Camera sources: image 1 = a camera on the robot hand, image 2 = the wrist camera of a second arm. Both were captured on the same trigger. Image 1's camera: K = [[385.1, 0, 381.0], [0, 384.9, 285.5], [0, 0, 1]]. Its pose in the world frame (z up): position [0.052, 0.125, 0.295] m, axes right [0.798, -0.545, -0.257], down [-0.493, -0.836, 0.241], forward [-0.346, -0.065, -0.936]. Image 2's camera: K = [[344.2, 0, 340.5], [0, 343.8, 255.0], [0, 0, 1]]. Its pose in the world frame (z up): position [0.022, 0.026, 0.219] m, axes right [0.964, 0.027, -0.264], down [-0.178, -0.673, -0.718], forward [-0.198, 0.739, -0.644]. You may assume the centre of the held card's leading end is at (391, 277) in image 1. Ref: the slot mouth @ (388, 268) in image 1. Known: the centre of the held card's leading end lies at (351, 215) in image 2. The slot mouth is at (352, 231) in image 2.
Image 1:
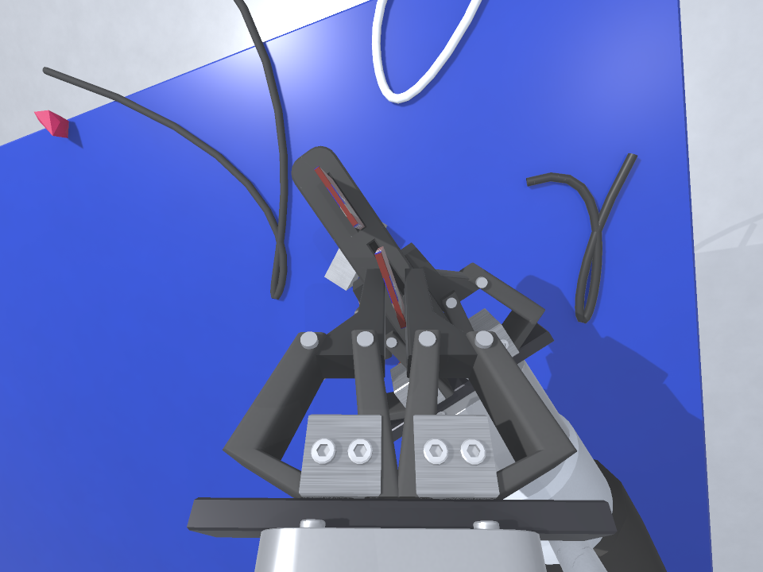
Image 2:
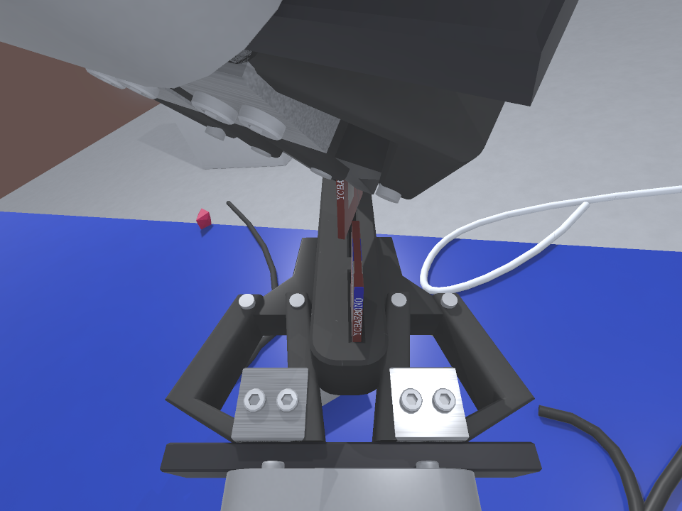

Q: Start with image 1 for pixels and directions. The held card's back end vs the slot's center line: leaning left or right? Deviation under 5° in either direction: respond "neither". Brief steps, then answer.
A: Leading end at (391, 277)
30 mm back along its center line: (391, 289)
If it were straight, that would be at (389, 285)
The difference has a component of 2.0 px right
At about 3.31 px/mm, that's 2.0 / 3.31 = 0.6 mm
Its back end leans asin(0.6 / 30) = 1° that way, so its leading end points left
Final answer: neither
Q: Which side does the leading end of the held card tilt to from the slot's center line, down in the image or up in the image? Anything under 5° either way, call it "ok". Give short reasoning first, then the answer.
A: Leading end at (391, 277)
30 mm back along its center line: (391, 289)
If it were straight, that would be at (389, 285)
The difference has a component of 4.5 px down in the image
At about 3.28 px/mm, that's 4.5 / 3.28 = 1.4 mm
Its back end leans asin(1.4 / 30) = 3° that way, so its leading end points up in the image
Final answer: ok
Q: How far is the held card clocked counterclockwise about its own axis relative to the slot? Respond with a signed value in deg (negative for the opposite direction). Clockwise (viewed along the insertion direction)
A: -15
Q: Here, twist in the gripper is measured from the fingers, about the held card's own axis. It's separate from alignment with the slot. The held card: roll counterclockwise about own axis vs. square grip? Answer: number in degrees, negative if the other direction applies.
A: 19
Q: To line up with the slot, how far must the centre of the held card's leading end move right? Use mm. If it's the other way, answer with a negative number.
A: -1.1
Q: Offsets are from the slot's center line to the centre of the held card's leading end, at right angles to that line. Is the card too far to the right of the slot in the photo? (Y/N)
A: Y
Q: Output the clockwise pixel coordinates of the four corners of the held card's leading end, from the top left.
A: (378, 248), (383, 246), (404, 305), (398, 307)
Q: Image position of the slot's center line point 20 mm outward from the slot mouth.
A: (387, 271)
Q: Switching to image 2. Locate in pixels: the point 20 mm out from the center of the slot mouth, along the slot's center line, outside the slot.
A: (353, 179)
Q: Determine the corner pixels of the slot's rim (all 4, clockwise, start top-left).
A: (348, 210), (355, 210), (358, 255), (349, 255)
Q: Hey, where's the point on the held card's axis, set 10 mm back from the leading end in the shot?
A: (351, 188)
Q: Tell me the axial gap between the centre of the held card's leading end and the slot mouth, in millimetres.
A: 9.0 mm
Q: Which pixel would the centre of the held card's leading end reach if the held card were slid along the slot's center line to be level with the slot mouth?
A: (350, 236)
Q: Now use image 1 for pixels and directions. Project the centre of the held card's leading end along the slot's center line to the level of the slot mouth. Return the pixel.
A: (391, 275)
